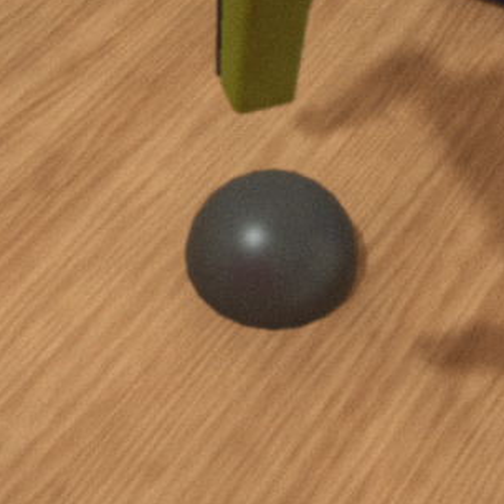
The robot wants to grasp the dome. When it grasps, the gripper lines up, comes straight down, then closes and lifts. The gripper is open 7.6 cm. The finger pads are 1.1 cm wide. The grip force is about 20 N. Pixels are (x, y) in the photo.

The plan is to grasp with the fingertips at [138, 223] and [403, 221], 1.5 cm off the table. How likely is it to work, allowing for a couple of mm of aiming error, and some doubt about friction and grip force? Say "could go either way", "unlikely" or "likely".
could go either way
